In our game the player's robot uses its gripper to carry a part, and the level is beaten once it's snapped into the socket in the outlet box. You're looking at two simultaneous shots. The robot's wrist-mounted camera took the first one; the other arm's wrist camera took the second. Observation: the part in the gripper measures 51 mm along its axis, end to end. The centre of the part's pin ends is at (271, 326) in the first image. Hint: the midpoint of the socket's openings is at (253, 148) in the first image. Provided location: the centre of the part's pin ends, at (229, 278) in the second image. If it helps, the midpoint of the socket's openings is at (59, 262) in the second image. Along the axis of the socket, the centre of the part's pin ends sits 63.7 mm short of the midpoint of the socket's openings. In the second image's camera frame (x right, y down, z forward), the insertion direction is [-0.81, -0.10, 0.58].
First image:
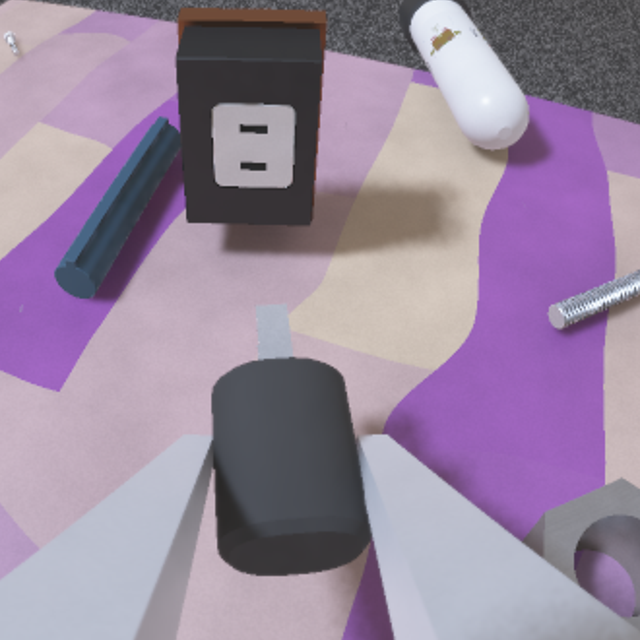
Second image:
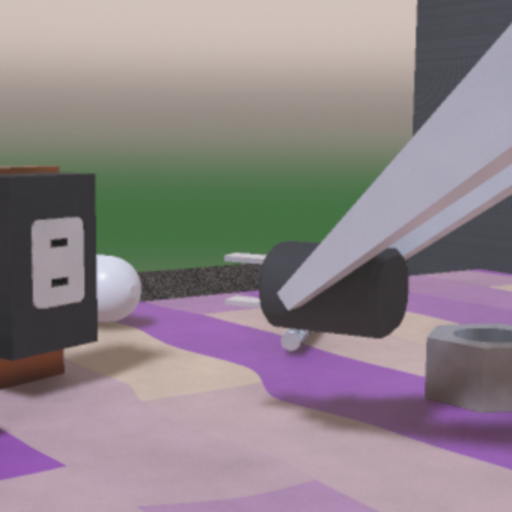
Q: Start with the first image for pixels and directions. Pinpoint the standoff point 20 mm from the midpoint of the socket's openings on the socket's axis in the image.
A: (250, 193)
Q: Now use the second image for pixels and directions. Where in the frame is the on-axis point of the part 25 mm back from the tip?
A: (306, 285)
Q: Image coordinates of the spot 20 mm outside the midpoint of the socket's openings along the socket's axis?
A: (104, 267)
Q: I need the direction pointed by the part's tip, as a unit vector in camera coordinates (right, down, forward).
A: [-0.86, -0.09, 0.50]
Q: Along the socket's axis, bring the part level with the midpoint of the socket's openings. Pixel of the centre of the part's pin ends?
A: (73, 261)
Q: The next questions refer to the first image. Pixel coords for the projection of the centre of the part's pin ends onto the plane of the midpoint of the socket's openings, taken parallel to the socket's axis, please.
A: (274, 149)
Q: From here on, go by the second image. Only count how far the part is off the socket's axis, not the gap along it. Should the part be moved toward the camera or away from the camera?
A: toward the camera
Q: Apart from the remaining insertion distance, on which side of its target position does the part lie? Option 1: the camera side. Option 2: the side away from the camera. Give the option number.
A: 2
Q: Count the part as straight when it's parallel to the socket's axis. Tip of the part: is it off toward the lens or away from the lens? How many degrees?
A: Toward the lens, 5°
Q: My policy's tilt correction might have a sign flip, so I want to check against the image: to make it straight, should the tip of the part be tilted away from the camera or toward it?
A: The tip should be tilted away from the camera.
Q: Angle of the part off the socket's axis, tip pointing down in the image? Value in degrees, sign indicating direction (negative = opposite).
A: 1
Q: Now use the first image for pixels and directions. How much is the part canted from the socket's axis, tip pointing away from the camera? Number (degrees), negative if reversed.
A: 0
